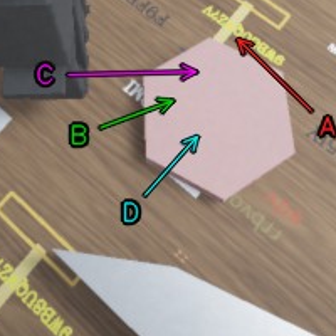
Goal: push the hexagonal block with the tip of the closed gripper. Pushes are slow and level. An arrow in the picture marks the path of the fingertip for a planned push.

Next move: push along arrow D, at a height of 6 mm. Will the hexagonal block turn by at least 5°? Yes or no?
No
